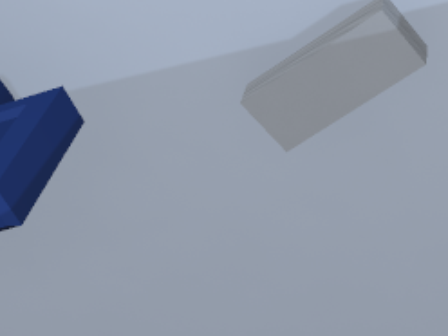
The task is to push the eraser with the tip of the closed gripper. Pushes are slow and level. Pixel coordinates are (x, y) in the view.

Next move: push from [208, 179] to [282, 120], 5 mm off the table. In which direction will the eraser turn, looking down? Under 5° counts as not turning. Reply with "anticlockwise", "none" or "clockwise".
none
